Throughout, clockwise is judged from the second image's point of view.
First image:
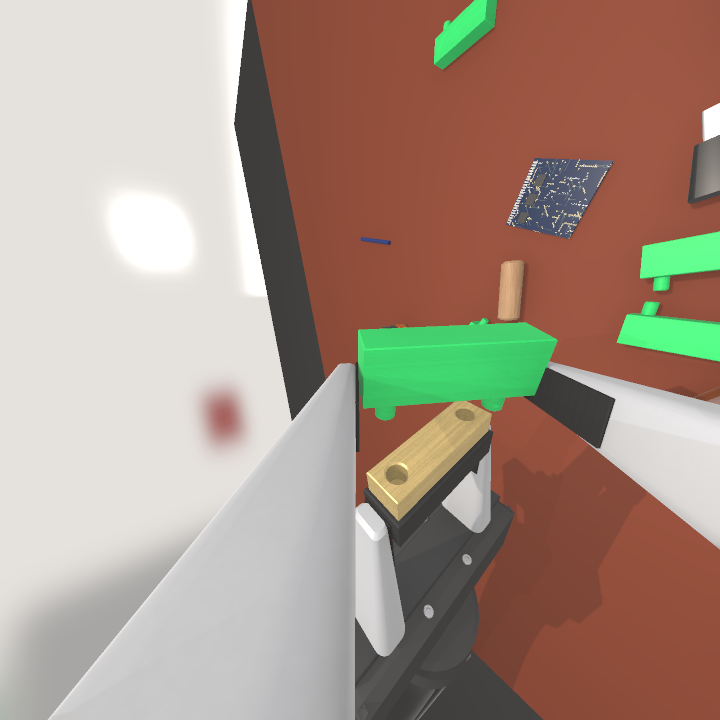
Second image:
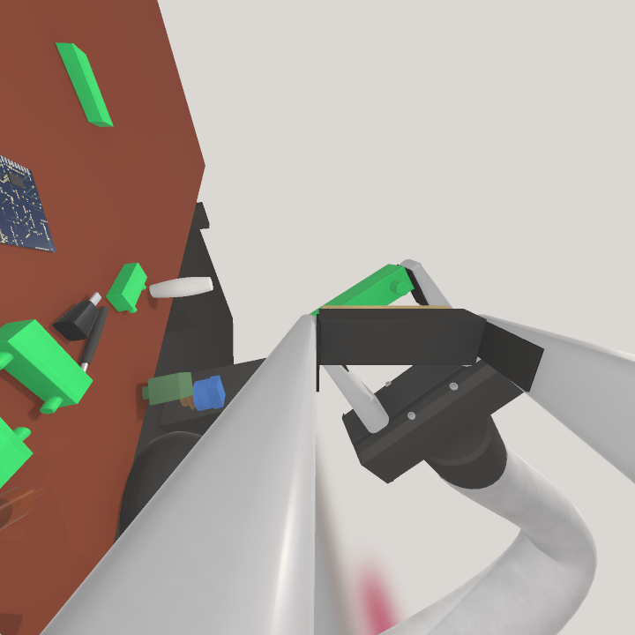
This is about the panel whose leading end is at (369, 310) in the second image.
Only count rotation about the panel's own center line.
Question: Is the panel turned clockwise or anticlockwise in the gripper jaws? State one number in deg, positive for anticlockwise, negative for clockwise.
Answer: -6
